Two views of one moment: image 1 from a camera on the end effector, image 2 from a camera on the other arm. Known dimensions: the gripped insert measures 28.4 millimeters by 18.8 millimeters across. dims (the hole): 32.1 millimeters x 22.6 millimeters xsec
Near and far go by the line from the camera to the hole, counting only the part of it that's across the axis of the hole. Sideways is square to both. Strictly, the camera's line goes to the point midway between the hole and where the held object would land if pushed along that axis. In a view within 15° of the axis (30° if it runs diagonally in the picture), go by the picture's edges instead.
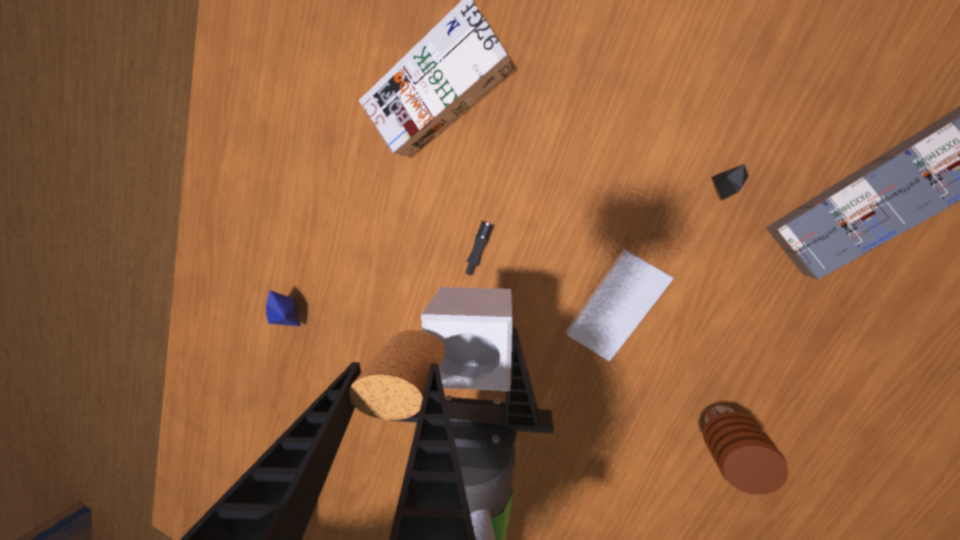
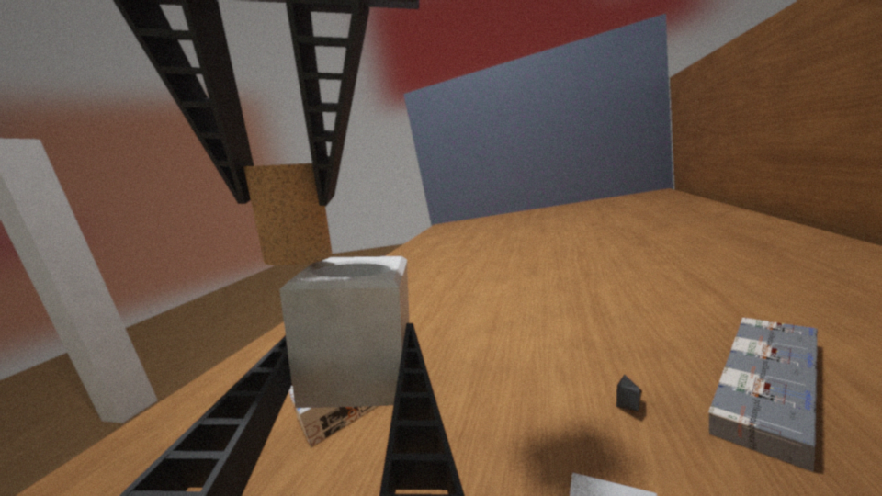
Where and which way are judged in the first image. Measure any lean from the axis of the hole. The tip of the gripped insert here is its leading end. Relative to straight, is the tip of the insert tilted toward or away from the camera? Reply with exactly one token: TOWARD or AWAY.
TOWARD
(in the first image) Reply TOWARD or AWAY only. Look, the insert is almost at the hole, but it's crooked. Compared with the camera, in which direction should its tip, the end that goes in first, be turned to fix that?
AWAY
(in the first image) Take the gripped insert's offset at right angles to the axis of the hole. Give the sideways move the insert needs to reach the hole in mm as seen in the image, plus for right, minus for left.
+24.0 mm
